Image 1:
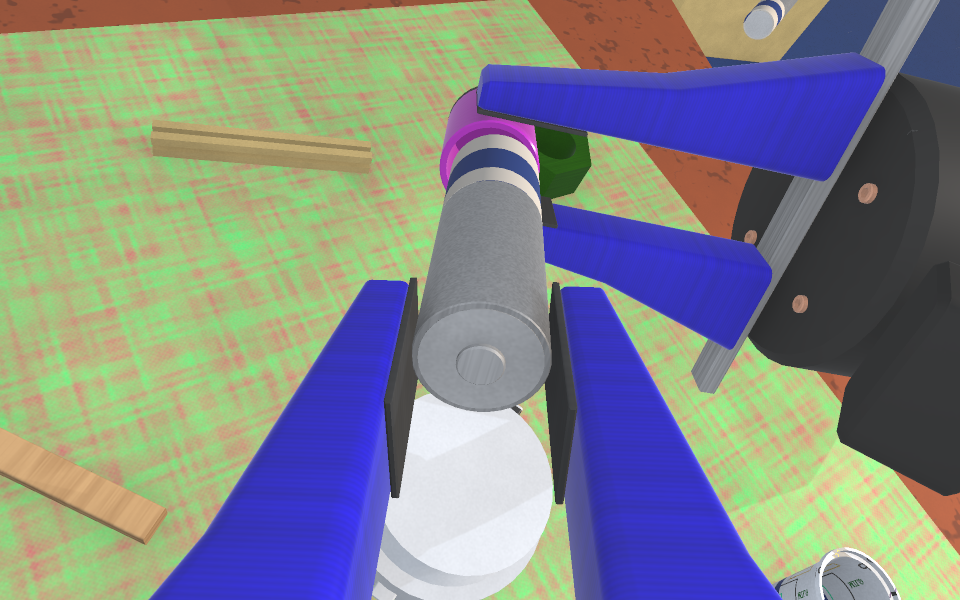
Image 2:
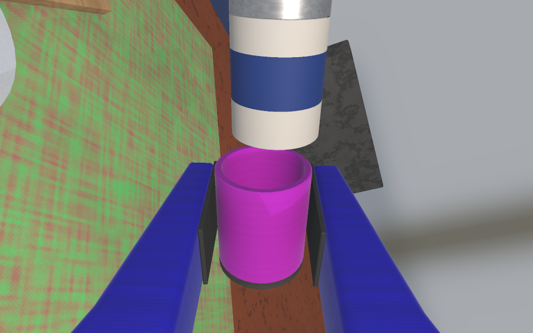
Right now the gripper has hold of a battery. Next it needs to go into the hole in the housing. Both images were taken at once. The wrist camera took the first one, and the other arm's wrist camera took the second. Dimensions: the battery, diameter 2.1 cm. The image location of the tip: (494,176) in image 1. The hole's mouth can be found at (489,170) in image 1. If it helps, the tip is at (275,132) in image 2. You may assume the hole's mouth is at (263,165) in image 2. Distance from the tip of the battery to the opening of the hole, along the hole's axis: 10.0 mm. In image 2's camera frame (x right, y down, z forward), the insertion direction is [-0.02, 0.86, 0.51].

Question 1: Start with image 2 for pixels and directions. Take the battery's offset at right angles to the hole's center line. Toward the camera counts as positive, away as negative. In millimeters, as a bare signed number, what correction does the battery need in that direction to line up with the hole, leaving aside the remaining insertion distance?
-1

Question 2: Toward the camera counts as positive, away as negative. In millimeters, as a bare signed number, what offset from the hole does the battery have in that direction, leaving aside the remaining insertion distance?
1

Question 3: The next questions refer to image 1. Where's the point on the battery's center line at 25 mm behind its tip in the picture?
(491,224)

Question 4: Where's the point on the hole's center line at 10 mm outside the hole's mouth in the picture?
(488,186)

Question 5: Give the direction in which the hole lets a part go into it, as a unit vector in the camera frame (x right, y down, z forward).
[0.03, -0.56, 0.83]

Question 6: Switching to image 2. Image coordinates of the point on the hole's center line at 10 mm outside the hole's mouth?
(264,130)

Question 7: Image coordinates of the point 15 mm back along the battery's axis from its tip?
(277,70)

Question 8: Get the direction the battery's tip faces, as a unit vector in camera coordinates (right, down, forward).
[-0.02, 0.87, 0.49]

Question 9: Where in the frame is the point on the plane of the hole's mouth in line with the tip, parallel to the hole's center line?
(273,167)

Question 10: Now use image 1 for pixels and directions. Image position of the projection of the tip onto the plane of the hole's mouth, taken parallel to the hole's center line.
(494,161)
